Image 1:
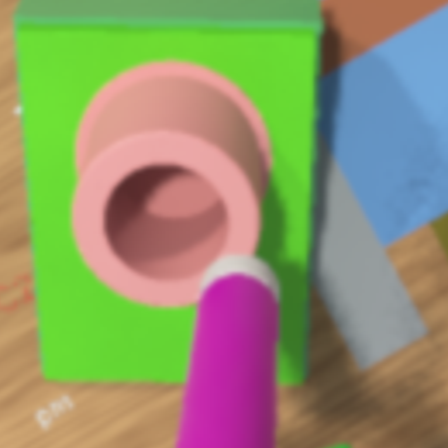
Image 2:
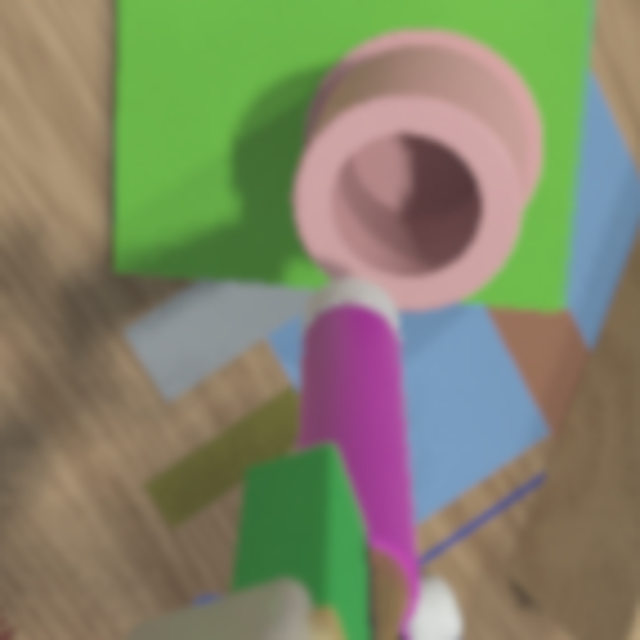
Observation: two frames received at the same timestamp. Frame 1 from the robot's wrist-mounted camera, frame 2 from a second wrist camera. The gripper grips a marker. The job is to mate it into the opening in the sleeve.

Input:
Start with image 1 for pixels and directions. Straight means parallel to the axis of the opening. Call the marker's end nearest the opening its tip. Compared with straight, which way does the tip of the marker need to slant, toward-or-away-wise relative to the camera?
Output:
Toward the camera
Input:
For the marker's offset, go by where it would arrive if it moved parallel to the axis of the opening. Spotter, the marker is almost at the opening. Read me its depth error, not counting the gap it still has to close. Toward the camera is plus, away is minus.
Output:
-4.7 mm
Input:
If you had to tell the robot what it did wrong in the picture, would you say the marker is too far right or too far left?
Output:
I'd say it's too far right.
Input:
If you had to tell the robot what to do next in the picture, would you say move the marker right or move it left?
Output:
I'd say move it left.
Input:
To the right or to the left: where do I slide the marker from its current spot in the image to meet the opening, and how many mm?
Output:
To the left, 12.4 mm
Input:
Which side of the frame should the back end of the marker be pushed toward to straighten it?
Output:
Right
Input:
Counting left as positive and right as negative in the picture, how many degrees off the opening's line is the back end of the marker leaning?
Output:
2°
